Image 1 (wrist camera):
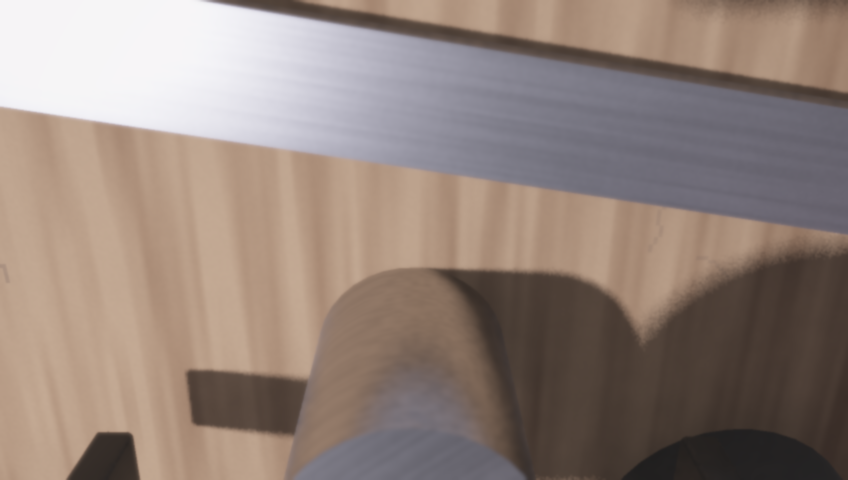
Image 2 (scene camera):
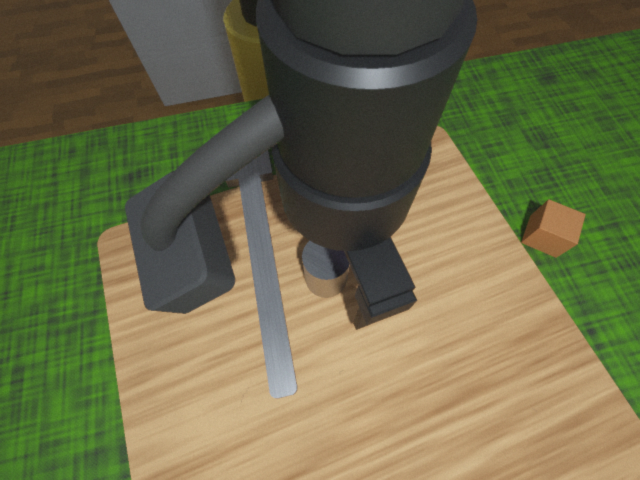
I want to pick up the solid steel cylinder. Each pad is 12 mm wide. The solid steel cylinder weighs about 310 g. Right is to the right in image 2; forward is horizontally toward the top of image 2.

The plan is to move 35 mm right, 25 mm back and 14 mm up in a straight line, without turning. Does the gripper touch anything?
No.
